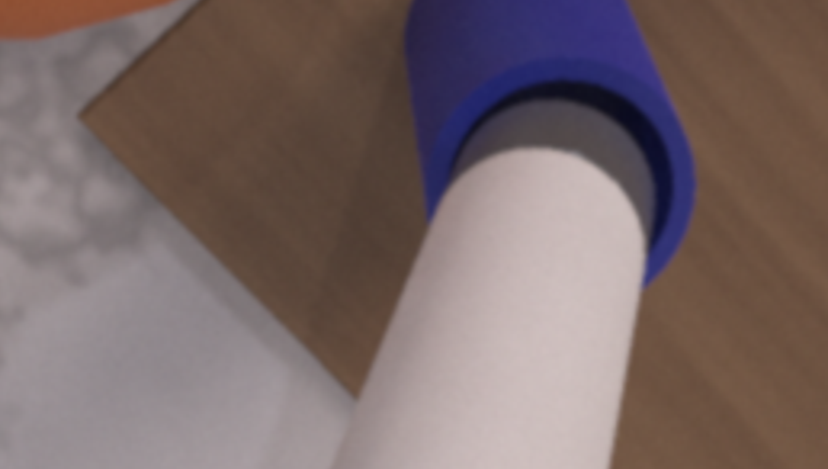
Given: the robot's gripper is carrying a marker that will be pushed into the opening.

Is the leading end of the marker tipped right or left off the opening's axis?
right
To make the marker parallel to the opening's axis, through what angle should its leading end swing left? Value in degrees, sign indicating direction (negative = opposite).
10
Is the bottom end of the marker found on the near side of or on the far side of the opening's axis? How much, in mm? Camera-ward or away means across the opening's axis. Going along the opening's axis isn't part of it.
near side, 0.8 mm
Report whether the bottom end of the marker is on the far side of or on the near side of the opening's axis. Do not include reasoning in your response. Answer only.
near side
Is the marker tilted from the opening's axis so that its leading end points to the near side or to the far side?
far side
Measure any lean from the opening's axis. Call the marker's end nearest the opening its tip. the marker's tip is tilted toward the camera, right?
no
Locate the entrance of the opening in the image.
(560, 191)
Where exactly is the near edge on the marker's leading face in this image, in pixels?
(530, 112)
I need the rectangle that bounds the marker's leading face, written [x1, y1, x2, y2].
[465, 110, 641, 280]
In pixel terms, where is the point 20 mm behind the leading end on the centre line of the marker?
(526, 287)
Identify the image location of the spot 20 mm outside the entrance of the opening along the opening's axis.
(587, 284)
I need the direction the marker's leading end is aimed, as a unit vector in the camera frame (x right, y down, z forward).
[0.12, -0.47, 0.88]
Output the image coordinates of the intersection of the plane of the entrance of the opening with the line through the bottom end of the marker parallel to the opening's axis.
(549, 184)
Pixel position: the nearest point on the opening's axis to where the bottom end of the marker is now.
(564, 204)
